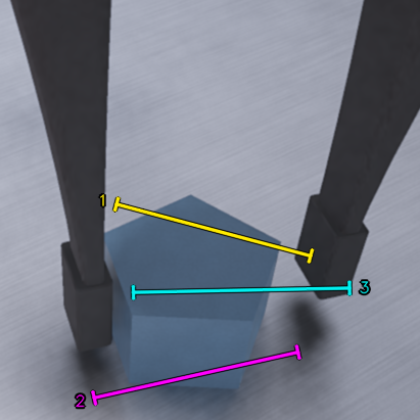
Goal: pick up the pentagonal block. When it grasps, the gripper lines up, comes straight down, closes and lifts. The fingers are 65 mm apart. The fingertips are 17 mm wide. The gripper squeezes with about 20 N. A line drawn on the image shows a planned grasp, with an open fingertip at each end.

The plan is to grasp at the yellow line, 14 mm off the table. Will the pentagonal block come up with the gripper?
No.
